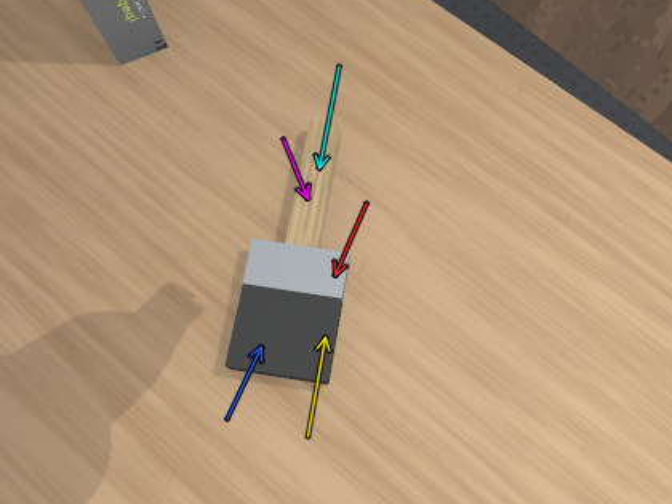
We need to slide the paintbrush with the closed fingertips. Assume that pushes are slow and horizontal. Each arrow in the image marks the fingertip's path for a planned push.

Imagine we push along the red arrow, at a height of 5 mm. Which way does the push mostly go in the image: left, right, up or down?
down

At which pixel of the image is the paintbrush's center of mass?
(298, 266)

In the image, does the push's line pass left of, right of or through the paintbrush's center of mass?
Right of it

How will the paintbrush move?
It slides, and turns clockwise by about 15° (seen from above).
